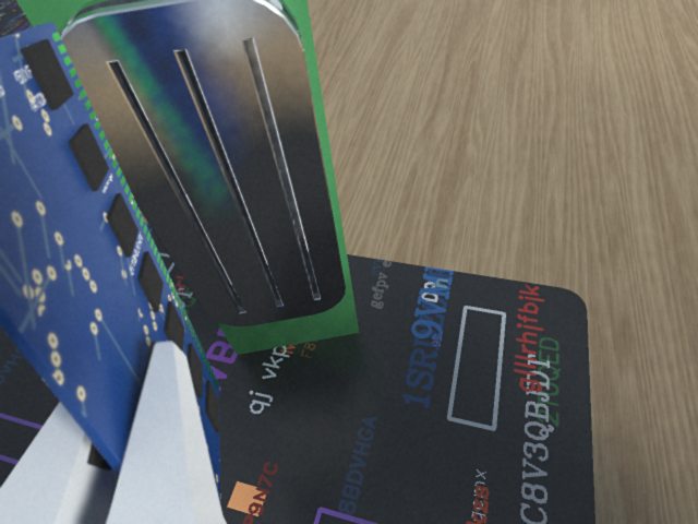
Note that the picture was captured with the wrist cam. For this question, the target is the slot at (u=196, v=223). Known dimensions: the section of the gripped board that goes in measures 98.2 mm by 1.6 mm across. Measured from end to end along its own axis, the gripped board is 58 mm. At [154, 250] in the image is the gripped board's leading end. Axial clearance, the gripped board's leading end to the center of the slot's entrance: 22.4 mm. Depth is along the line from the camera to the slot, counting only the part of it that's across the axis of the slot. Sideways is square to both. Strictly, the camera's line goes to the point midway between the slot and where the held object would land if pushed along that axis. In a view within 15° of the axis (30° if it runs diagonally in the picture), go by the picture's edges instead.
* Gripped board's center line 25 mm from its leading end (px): [140, 314]
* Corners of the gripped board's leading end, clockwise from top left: [51, 38], [60, 37], [216, 378], [211, 379]
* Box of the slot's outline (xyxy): [113, 71, 243, 310]
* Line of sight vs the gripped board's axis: 31°
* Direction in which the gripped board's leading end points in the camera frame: [-0.25, -0.53, 0.81]
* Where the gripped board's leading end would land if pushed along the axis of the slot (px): [164, 188]
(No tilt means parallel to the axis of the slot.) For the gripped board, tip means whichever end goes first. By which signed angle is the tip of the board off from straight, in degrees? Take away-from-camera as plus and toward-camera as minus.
+18°
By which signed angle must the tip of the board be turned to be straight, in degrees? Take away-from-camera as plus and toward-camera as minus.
-18°
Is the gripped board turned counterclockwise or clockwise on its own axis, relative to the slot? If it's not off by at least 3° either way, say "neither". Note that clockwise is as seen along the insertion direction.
neither
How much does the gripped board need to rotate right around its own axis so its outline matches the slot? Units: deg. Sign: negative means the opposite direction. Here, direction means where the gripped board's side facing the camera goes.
-1
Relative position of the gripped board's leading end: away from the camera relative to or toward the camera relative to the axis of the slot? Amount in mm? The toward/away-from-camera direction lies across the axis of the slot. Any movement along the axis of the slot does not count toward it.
Toward, 12 mm
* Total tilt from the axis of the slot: 18°
